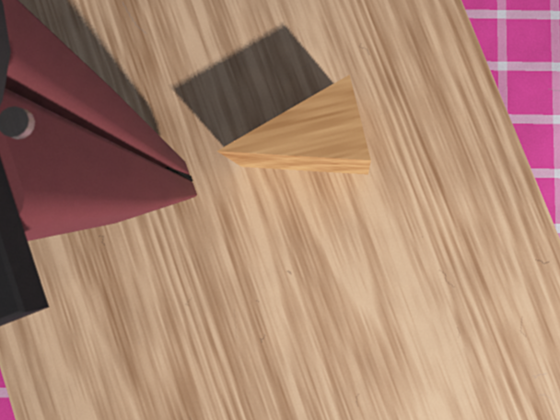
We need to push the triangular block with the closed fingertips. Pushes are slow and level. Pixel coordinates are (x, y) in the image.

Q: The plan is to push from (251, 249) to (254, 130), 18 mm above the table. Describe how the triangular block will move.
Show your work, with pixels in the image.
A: In the image, it goes mostly up.
The center of mass is at (316, 139).
The push's line passes left of the center of mass.
Pushing up, left of the center of mass, turns it clockwise.
Answer: It slides, and turns clockwise by about 35° (seen from above).
